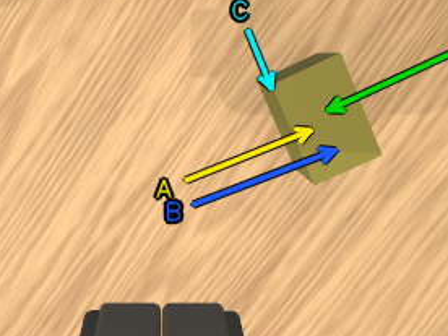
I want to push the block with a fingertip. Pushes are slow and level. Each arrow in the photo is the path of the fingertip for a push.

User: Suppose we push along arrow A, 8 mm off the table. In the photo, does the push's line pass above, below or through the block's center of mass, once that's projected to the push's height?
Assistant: Below it

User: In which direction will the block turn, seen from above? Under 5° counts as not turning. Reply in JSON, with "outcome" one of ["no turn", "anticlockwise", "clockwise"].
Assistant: {"outcome": "anticlockwise"}
